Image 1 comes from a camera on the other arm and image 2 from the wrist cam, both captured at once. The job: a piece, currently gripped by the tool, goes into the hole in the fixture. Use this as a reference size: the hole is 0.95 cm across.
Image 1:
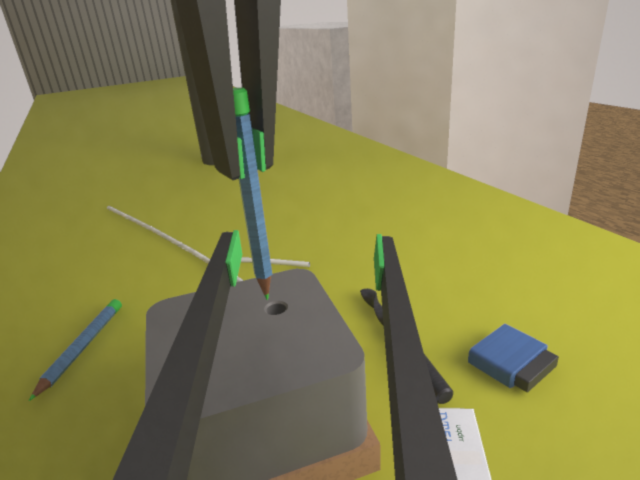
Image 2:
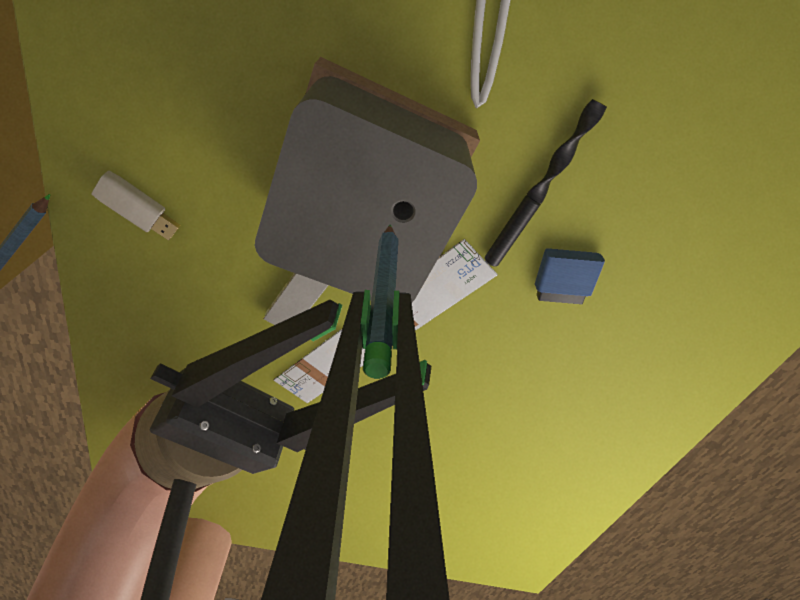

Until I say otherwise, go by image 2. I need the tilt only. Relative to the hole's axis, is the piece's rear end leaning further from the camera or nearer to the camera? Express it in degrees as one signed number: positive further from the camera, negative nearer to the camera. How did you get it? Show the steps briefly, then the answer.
Leading end at (390, 225)
50 mm back along its center line: (384, 289)
If it were straight, that would be at (384, 289)
The difference has a component of 0.0 px nearer to the camera
At about 2.25 px/mm, that's 0.0 / 2.25 = 0.0 mm
Its rear end leans asin(0.0 / 50) = 0° that way
Answer: 0

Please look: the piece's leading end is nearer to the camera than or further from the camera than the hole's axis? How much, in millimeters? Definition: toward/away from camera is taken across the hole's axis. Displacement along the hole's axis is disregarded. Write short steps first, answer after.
Image 2: leading end at (390, 225), hole at (403, 211)
Image 1: leading end at (267, 299), hole at (276, 307)
Let g be the gap along the axis, d the offset away from image 2's camera, and s the offset to the right in image 2
s ≈ -5.5 mm
In image 2 it looks 6.2 mm out along the axis: 0.44 g + 0.9 d + 0.03 s = 6.2
In image 1 it looks 4.4 mm out along the axis: 0.82 g - 0.5 d + 0.27 s = 4.4
Solving: g = 8.9 mm, d = 2.7 mm
Answer: further, 2.7 mm

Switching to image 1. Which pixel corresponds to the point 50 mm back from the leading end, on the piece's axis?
(251, 197)

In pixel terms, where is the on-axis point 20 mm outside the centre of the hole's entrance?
(270, 271)

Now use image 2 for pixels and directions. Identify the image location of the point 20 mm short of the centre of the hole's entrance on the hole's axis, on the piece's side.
(402, 232)

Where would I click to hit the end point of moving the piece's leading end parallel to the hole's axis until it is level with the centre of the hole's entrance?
(390, 216)

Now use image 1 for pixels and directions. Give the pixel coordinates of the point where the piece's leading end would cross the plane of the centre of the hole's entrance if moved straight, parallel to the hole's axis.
(269, 315)

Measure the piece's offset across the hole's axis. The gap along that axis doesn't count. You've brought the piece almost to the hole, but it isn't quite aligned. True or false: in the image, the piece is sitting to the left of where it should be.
True

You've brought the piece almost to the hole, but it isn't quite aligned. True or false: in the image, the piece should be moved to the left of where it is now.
False
